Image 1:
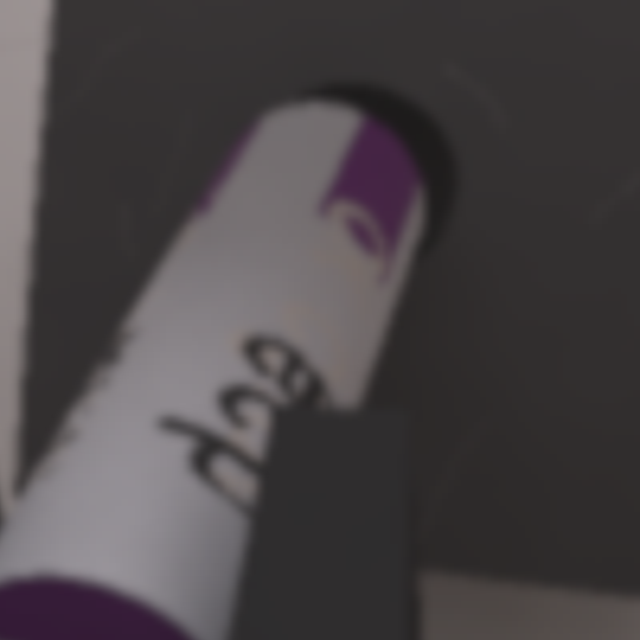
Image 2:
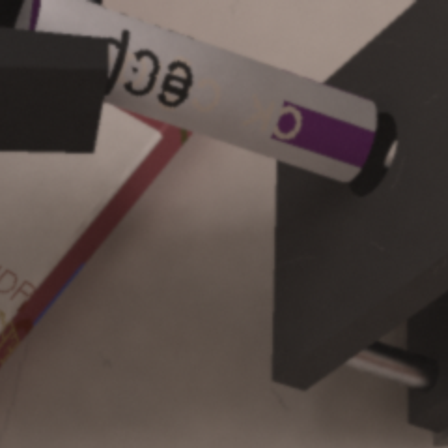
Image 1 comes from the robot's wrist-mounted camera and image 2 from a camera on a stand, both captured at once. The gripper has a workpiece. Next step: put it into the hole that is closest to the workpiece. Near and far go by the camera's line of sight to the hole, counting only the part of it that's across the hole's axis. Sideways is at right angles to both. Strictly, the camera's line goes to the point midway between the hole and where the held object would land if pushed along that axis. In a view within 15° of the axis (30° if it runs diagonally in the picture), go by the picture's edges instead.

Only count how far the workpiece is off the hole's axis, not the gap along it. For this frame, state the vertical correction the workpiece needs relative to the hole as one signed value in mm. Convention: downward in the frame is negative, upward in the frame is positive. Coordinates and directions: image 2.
-0.9 mm

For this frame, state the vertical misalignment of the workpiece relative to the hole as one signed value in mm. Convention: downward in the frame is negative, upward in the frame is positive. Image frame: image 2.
+0.9 mm

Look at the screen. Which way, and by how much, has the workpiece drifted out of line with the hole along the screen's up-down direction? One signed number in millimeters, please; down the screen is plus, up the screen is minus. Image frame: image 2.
-0.9 mm

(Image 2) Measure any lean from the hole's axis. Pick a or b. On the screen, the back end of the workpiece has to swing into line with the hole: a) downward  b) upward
b

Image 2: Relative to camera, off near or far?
Far

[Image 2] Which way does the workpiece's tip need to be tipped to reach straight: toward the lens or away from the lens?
Away from the lens, by 7°.

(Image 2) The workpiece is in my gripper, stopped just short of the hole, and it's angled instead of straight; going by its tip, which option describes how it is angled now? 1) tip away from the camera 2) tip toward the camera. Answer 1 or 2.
2
